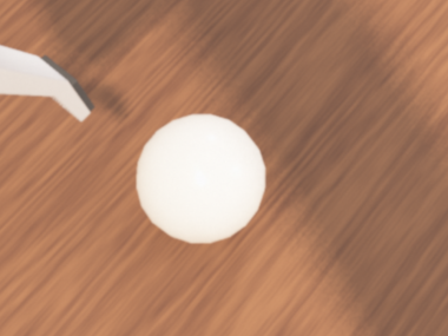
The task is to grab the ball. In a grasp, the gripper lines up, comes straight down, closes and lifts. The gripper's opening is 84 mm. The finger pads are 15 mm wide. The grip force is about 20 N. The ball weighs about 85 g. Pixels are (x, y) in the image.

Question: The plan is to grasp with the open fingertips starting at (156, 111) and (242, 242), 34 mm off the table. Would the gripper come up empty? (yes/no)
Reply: no
